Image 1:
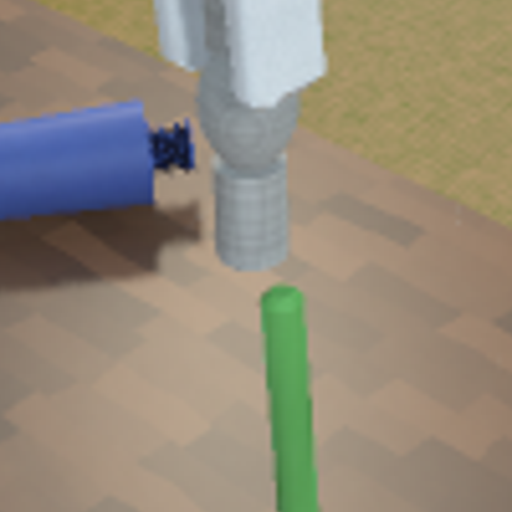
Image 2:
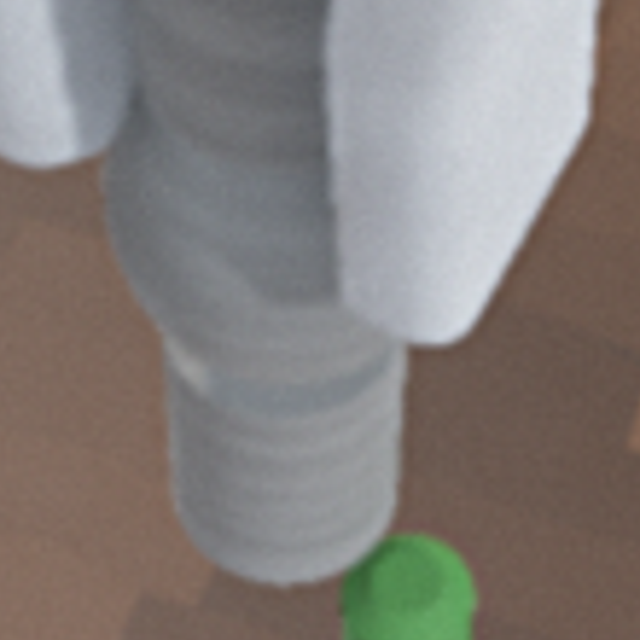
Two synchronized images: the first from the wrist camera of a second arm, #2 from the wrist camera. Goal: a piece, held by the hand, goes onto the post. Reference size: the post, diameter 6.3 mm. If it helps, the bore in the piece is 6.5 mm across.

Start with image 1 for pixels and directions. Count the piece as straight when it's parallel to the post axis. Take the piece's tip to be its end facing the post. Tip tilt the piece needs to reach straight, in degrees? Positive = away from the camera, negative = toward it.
+2°
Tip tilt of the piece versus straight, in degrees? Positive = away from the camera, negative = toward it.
-2°
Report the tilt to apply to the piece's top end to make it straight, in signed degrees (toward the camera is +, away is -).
+2°
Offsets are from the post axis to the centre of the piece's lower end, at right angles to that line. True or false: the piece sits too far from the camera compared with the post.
True
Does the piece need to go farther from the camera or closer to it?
Closer to the camera, by 5.6 mm.
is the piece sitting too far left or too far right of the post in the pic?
too far left
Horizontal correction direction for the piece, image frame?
right
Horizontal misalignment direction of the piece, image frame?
left
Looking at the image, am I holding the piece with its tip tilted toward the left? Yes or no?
Yes
